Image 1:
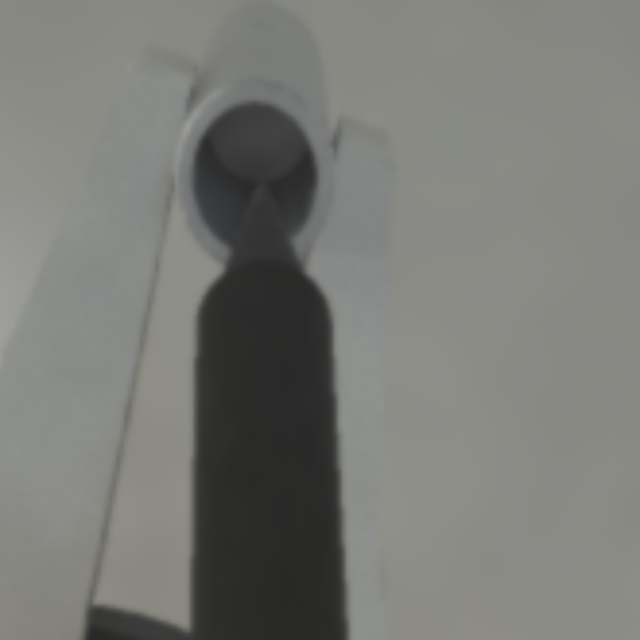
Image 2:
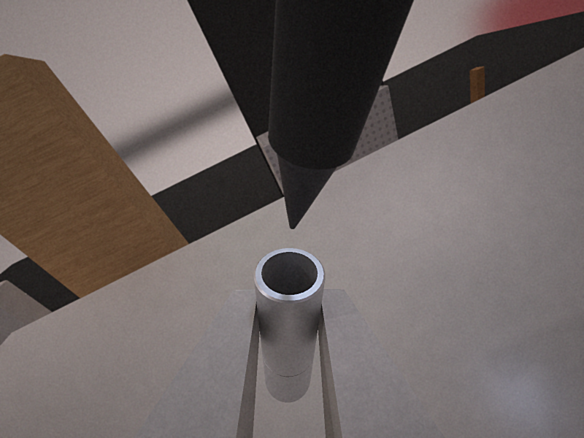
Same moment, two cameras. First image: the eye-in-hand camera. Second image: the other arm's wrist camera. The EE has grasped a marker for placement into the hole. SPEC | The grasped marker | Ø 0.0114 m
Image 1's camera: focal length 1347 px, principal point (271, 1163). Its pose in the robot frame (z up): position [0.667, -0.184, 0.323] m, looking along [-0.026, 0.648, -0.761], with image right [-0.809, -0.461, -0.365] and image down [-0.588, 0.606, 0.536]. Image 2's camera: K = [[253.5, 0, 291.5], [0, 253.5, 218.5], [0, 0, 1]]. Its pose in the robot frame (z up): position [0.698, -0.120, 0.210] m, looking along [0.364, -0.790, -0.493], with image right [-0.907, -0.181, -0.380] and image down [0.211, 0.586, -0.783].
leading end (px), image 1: (261, 190)
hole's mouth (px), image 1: (254, 180)
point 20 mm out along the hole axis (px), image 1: (250, 233)
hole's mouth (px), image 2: (289, 271)
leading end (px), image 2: (292, 226)
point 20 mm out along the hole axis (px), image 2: (290, 190)
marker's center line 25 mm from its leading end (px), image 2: (319, 103)
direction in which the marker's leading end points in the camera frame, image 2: [-0.12, 0.60, 0.79]
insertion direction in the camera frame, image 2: [-0.02, 0.80, 0.60]
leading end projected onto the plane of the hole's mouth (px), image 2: (291, 266)
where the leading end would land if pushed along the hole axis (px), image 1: (263, 163)
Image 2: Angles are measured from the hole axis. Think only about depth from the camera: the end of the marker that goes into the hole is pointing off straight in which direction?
Away from the camera
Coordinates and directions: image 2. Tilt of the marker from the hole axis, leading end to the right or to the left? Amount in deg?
left, 6 deg
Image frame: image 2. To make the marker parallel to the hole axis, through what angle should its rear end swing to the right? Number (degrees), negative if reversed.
-6
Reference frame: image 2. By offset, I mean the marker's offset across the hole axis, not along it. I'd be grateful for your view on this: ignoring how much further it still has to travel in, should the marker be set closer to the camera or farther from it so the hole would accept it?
closer
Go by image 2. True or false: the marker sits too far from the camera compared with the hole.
True
